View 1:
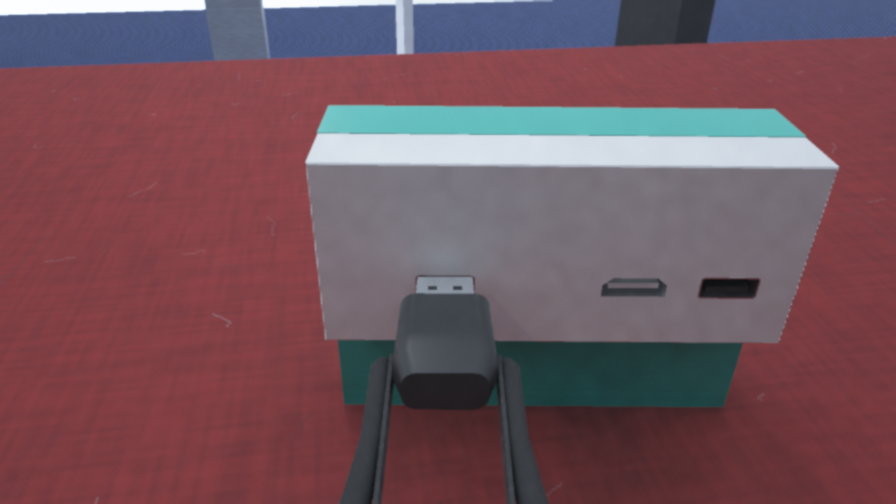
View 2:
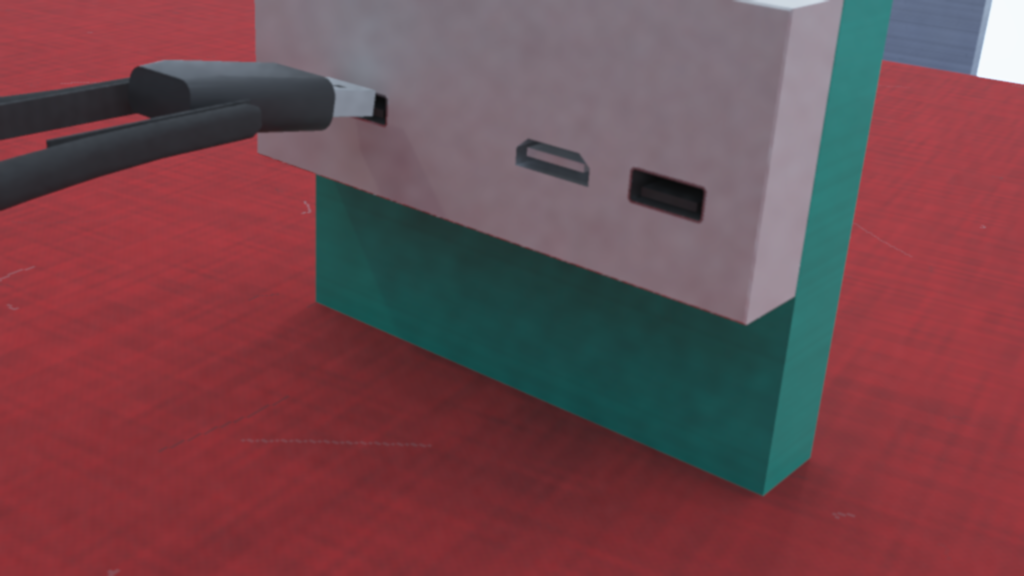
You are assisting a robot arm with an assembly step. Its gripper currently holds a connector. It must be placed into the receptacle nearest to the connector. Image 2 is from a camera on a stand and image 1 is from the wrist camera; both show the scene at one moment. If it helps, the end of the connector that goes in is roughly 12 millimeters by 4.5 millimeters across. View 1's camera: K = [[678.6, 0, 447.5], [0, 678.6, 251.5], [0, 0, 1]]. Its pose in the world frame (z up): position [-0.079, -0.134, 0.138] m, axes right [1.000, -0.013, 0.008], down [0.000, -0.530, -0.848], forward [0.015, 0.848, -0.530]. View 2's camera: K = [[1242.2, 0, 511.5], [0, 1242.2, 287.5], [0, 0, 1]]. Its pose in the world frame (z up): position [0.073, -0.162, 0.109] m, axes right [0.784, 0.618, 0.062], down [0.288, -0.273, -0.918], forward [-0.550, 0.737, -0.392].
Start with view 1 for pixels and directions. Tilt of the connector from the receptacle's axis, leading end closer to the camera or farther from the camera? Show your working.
Leading end at (444, 285)
30 mm back along its center line: (445, 359)
If it were straight, that would be at (444, 380)
The difference has a component of 20.0 px closer to the camera
At about 4.22 px/mm, that's 20.0 / 4.22 = 4.7 mm
Its back end leans asin(4.7 / 30) = 9° that way, so its leading end points farther from the camera
Answer: Farther
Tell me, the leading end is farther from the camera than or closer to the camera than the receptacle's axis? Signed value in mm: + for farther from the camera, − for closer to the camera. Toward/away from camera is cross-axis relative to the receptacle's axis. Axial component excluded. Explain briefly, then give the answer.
View 1: leading end at (444, 285), receptacle at (445, 286)
View 2: leading end at (350, 96), receptacle at (360, 104)
Let g be the gap along the axis, d the offset away from view 1's camera, and s the offset to the right in view 1
s ≈ -0.1 mm
In view 1 it looks 0.0 mm out along the axis: 0.57 g + 0.82 d = 0.0
In view 2 it looks -1.8 mm across the axis (down is positive): 0.93 d + 0.36 s = -1.8
Solving: g = 2.7 mm, d = -1.9 mm
Answer: -1.9
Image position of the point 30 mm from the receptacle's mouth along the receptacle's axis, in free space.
(444, 378)
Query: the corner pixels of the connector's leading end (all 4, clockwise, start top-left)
(417, 276), (472, 276), (472, 295), (417, 295)
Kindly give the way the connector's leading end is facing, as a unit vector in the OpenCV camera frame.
[-0.01, -0.39, 0.92]
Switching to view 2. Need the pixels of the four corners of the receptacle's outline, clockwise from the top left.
(336, 83), (386, 97), (386, 125), (335, 110)
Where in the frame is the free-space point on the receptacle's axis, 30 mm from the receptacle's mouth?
(224, 135)
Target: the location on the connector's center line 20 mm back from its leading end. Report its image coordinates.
(261, 96)
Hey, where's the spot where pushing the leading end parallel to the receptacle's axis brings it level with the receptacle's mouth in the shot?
(360, 93)
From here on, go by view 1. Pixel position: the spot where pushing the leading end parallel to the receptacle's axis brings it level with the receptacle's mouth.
(445, 279)
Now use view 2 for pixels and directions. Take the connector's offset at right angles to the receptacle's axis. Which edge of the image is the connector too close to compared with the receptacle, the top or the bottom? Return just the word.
top
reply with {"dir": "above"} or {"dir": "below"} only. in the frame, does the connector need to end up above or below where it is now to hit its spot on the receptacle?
{"dir": "below"}
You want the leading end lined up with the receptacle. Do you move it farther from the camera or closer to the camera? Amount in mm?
0.6 mm farther
